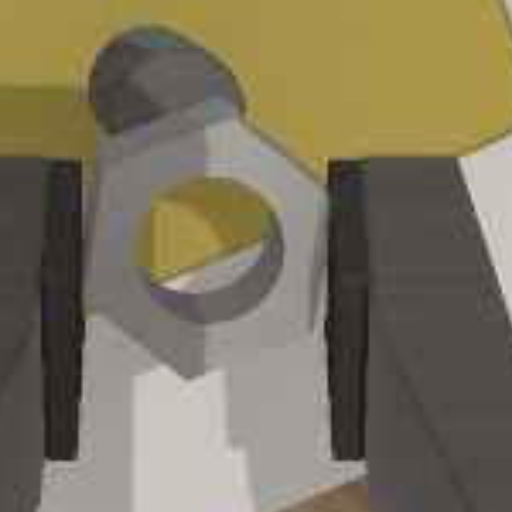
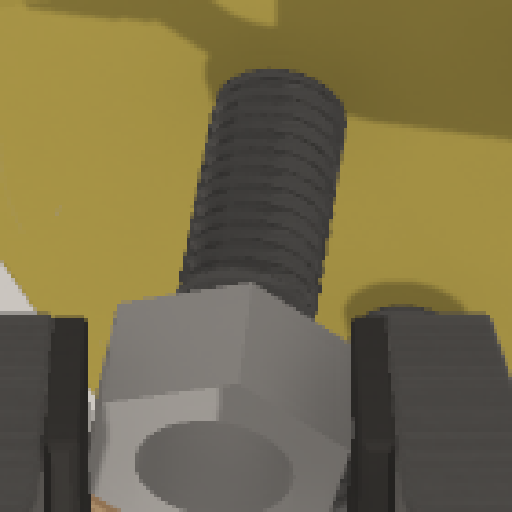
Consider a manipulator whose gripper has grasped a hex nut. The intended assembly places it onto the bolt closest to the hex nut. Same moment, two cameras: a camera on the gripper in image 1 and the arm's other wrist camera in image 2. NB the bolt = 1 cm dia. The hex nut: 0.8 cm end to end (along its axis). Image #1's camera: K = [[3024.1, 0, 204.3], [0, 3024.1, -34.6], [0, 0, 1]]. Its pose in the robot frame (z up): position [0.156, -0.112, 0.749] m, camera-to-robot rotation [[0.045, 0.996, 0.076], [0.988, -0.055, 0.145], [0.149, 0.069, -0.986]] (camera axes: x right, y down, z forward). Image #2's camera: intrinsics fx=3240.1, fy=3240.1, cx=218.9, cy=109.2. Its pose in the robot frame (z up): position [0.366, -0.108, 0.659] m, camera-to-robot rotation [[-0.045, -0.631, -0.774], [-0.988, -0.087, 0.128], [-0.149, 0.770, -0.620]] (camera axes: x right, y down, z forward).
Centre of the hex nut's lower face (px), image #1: (196, 222)
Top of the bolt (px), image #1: (181, 113)
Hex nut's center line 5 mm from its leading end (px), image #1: (204, 238)
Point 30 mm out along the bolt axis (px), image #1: (248, 169)
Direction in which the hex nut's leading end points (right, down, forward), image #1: [-0.11, -0.14, 0.98]
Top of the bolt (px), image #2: (244, 316)
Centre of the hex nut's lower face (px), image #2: (227, 366)
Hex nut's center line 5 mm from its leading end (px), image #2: (219, 426)
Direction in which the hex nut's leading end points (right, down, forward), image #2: [0.11, -0.73, 0.68]
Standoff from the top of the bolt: 8.8 mm
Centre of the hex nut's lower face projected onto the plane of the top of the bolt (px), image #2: (247, 259)
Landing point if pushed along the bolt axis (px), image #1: (179, 204)
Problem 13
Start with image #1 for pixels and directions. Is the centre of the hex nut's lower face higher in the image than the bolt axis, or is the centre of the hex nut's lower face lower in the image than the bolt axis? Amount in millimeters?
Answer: Lower, 6.7 mm
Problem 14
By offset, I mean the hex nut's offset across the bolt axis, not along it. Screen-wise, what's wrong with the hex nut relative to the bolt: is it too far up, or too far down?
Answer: It's too far down on the screen.
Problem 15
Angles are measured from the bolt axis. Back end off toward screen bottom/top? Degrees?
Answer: Toward screen bottom, 4°
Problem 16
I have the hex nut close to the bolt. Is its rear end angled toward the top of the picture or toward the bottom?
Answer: Bottom
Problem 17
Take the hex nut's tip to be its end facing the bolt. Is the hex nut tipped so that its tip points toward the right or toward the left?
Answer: Its tip points toward the right.
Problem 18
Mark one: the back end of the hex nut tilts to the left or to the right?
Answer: left
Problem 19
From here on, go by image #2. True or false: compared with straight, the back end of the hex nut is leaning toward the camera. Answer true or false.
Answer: true
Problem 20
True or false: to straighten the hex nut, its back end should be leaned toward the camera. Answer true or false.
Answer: false
